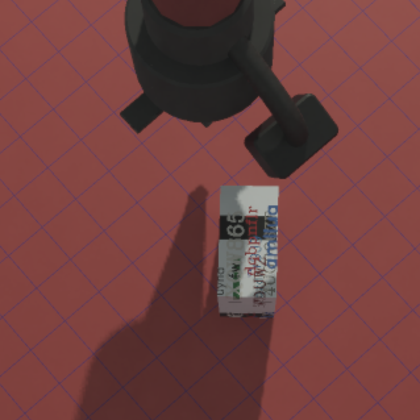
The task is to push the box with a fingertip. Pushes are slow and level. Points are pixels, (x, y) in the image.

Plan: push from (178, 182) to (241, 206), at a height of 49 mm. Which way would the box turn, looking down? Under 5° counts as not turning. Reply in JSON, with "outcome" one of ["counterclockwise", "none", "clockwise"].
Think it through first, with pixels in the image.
In the image, it goes mostly right.
The center of mass is at (248, 254).
The push's line passes above the center of mass.
Pushing right, above the center of mass, turns it clockwise.
Answer: {"outcome": "clockwise"}
